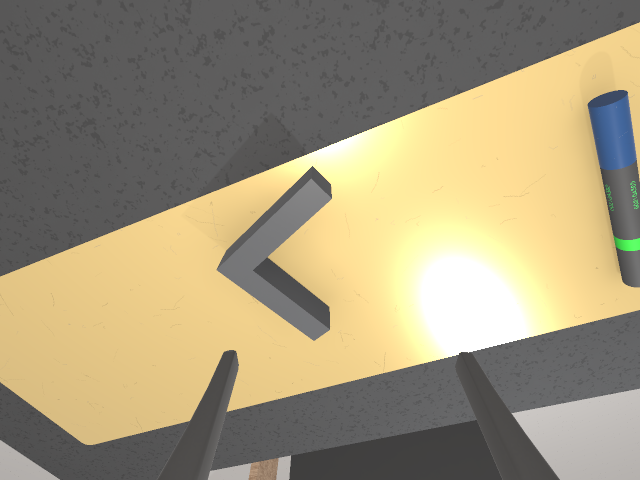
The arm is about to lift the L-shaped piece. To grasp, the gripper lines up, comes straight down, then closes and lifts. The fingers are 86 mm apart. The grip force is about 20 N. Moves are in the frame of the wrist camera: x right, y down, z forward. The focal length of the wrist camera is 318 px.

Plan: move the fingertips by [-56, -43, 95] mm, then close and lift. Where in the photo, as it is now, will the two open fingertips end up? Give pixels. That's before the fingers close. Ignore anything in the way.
[192, 244] and [316, 245]

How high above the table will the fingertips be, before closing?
6 mm

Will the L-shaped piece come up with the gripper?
Yes
